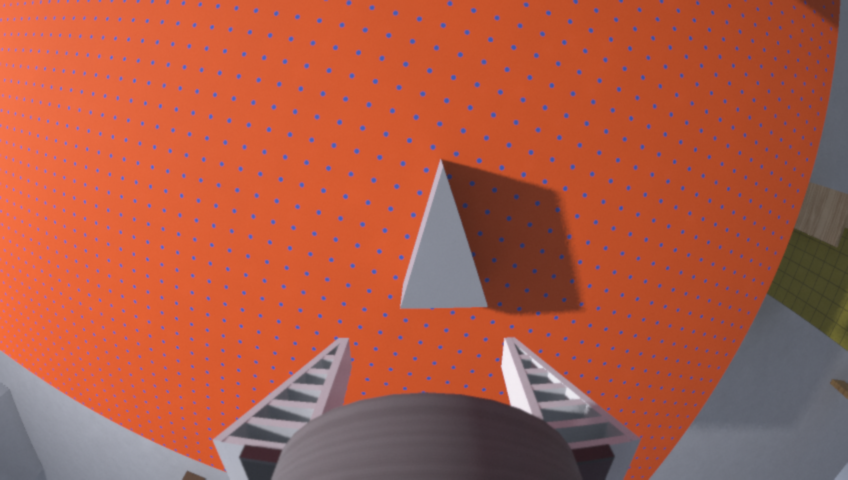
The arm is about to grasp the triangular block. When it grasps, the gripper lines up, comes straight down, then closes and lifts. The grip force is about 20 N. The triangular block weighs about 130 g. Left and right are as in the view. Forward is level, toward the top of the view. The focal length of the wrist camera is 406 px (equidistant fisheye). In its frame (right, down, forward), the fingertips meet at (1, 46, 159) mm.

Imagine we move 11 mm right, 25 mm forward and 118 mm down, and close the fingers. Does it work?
No.

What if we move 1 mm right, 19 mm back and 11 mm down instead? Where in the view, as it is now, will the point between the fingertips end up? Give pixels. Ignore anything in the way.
(428, 374)

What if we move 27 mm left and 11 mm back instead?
(361, 374)

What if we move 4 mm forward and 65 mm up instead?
(426, 474)

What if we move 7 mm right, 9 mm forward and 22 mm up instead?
(448, 368)

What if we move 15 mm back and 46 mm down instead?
(426, 328)

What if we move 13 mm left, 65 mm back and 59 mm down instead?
(405, 387)
